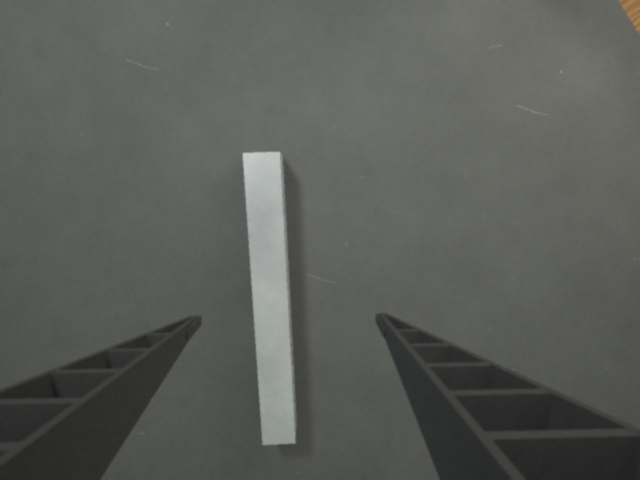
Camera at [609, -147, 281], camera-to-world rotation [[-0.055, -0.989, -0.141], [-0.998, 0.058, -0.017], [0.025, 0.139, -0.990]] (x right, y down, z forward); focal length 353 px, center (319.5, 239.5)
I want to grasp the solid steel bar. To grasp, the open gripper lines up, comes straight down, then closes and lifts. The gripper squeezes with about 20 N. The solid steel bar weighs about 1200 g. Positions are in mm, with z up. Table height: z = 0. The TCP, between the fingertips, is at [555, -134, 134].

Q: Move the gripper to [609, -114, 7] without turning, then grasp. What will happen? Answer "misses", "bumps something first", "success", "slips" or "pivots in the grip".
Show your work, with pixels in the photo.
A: Open fingertips: [218, 193] and [317, 192]
Their height above the table: 7 mm
Way in: clear.
The fingers overlap it by 19 mm from their tips.
Width at the pads: 25 mm
Once gripped, the pads press on it head-on.
Weight: about 1200 g
Center of mass: [272, 301], 84 mm horizontally from the middle of where it's gripped
That's more twist than the pads can resist.
Answer: pivots in the grip
